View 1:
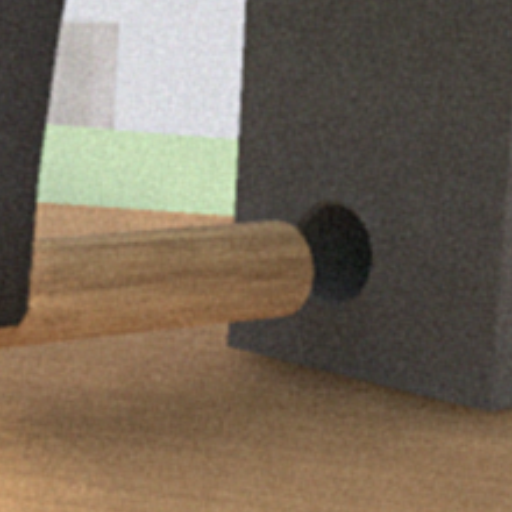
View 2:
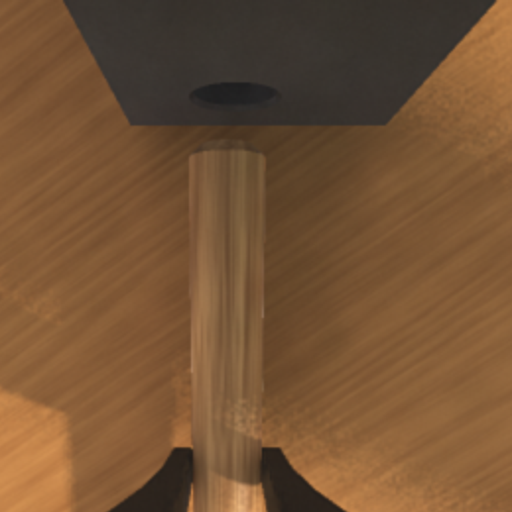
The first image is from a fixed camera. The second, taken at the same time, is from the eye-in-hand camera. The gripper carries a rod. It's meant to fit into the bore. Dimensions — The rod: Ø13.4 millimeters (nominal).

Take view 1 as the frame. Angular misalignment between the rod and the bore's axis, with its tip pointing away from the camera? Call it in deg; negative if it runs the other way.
-0.1
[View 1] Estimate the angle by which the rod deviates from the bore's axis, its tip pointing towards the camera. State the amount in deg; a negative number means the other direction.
0.1
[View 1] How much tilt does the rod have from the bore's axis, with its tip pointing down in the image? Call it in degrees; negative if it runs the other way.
-0.1
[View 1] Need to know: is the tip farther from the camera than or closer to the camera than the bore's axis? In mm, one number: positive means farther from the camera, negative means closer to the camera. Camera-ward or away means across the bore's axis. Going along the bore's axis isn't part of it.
1.7
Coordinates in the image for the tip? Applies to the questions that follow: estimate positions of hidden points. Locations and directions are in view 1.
(287, 267)
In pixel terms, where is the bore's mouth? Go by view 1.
(331, 254)
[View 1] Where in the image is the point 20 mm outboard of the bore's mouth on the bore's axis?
(228, 263)
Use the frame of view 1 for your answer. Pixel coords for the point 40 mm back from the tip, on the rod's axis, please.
(65, 288)
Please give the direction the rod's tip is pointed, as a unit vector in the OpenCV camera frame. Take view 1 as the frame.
[0.81, -0.08, 0.59]
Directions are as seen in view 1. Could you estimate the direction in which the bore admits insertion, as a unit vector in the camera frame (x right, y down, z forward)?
[0.81, -0.08, 0.59]
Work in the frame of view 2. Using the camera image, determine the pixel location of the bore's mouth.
(235, 97)
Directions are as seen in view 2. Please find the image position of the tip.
(227, 146)
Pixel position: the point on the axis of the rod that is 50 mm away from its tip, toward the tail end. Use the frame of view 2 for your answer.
(227, 427)
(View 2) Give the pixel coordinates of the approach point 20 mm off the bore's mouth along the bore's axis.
(234, 223)
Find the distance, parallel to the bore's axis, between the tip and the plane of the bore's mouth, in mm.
7.2 mm
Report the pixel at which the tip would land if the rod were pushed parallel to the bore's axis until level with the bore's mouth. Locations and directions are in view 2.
(227, 100)
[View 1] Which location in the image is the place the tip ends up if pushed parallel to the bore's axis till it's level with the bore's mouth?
(323, 264)
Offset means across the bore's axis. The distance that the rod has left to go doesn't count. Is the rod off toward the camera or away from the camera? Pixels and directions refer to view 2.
away from the camera
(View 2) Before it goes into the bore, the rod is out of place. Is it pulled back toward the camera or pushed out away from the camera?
Pushed out
